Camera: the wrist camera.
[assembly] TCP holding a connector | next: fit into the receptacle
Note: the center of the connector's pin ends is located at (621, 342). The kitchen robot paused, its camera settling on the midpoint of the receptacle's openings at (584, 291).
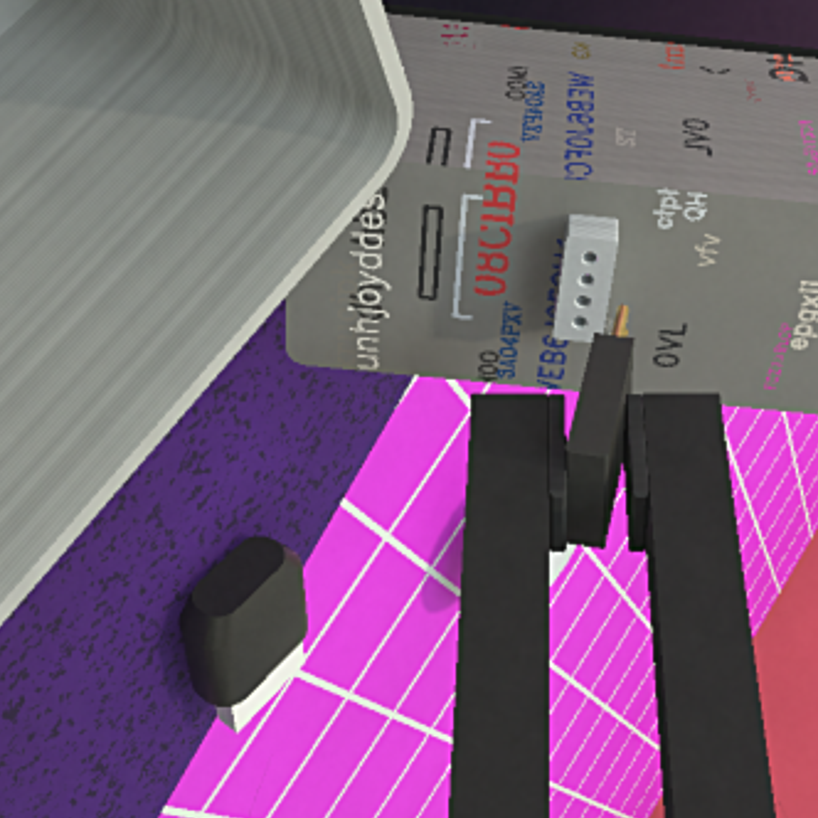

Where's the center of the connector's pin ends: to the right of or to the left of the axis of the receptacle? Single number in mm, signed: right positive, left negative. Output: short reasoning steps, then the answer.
Tip at (621, 342), receptacle at (584, 291)
Gap along the axis ≈ 8.5 mm
Pushed straight in, it lands at (621, 295)
Its miss has a component of 36.8 px right
Scale that way ≈ 8.15 px/mm
Offset = 36.8 / 8.15 = 4.5 mm
Answer: +4.5
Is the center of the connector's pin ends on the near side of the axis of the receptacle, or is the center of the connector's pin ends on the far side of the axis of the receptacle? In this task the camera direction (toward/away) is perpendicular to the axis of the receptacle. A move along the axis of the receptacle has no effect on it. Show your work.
Tip at (621, 342), receptacle at (584, 291)
Gap along the axis ≈ 8.5 mm
Pushed straight in, it lands at (621, 295)
Its miss has a component of 3.8 px to the far side
Scale that way ≈ 6.15 px/mm
Offset = 3.8 / 6.15 = 0.6 mm
Answer: far side
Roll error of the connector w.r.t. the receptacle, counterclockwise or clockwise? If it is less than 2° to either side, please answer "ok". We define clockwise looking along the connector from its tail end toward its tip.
counterclockwise
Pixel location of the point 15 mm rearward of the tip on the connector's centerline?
(600, 433)
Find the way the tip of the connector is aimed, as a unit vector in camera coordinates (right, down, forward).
[0.19, -0.61, 0.77]
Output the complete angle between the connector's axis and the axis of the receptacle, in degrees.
9
